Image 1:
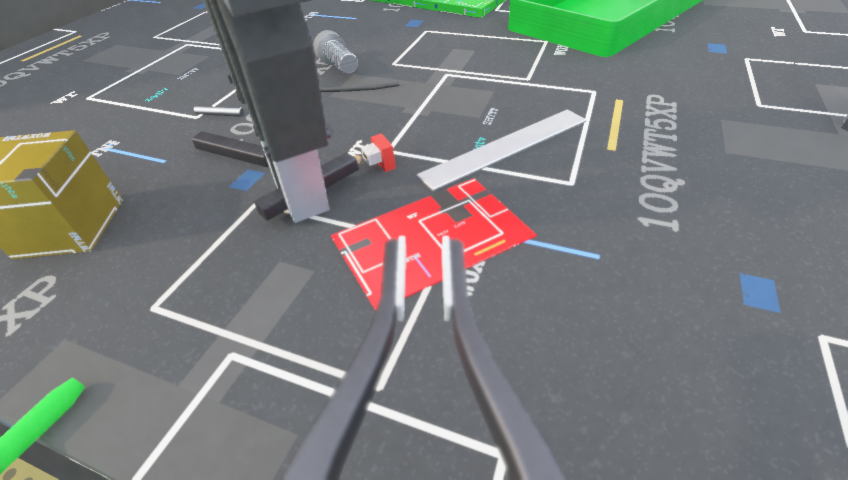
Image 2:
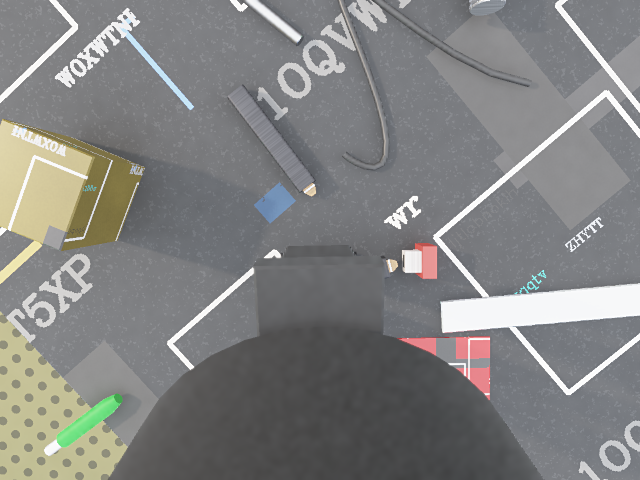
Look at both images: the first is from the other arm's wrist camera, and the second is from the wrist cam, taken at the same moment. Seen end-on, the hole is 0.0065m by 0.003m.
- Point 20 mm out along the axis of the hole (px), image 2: [363, 261]
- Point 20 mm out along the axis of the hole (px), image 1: [332, 167]
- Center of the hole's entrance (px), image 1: [365, 156]
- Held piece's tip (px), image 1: [359, 157]
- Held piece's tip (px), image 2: [397, 263]

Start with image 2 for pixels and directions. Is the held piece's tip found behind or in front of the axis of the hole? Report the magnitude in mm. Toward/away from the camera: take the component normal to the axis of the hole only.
1.2 mm in front

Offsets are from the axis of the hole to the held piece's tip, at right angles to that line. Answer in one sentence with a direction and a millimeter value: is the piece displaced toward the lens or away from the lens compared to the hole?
It is displaced 1.2 mm toward the lens.
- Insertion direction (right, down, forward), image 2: [1.00, -0.02, -0.01]
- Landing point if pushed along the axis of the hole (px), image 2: [404, 263]
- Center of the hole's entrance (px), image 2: [403, 261]
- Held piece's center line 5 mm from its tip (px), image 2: [387, 266]

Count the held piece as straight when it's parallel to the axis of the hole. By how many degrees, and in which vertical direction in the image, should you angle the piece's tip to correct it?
14° down

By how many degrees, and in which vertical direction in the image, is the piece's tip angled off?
14° up
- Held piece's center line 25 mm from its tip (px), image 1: [323, 176]
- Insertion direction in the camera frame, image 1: [0.87, -0.37, 0.31]
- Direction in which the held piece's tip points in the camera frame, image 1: [0.73, -0.51, 0.45]
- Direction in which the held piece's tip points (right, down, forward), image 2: [0.96, -0.26, -0.04]
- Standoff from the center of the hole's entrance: 3.6 mm
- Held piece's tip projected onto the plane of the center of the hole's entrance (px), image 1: [365, 155]
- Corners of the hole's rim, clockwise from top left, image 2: [403, 254], [404, 255], [404, 268], [403, 267]
